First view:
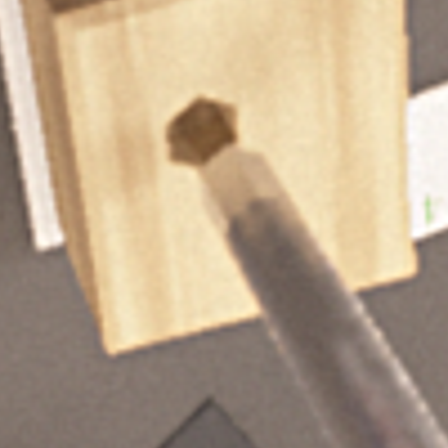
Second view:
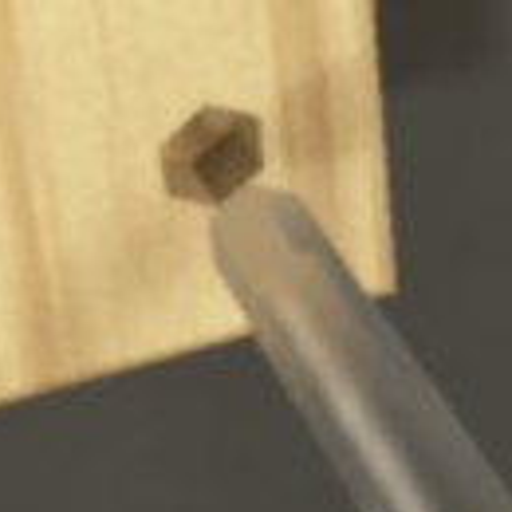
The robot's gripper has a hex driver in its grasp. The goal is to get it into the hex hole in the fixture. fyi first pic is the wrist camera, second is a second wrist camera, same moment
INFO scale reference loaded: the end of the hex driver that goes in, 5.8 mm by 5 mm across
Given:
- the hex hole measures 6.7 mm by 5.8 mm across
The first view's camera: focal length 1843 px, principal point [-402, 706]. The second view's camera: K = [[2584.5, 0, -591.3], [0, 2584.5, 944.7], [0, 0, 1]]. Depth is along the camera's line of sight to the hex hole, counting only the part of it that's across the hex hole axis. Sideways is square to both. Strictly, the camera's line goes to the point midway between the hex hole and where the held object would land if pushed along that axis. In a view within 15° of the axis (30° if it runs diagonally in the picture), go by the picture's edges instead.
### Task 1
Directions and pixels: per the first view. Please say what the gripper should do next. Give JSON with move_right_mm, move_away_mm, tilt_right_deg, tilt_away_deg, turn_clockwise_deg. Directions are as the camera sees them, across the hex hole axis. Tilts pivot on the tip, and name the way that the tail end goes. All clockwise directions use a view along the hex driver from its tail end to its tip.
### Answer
{"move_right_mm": -0.2, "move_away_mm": 0.2, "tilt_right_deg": 0, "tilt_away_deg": 0, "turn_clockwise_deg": 0}
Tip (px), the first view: [231, 177]
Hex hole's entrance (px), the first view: [202, 134]
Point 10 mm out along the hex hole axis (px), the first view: [232, 184]
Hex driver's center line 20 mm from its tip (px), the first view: [300, 295]
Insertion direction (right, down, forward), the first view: [0.02, -0.64, 0.77]
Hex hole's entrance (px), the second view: [213, 158]
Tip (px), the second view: [253, 227]
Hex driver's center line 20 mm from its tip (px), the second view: [358, 388]
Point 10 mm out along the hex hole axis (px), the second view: [258, 227]
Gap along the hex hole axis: 9.3 mm
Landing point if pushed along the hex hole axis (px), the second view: [211, 163]
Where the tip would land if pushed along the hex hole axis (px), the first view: [203, 130]
